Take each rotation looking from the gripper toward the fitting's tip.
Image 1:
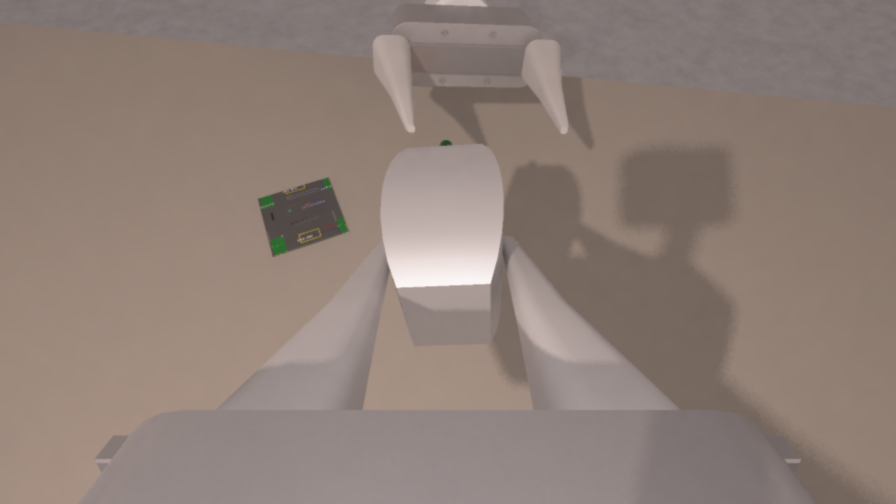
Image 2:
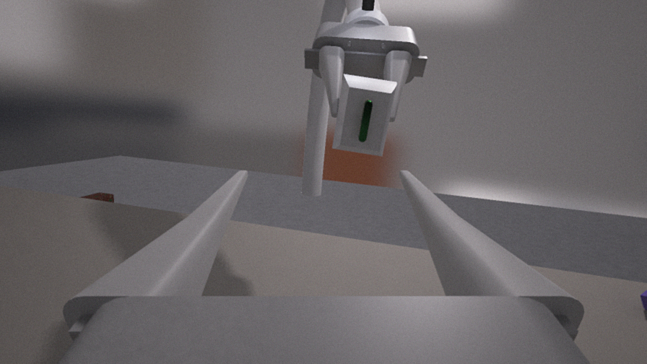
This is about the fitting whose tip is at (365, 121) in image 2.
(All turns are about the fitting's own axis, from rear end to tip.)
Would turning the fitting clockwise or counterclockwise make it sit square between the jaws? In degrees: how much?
clockwise, 4°
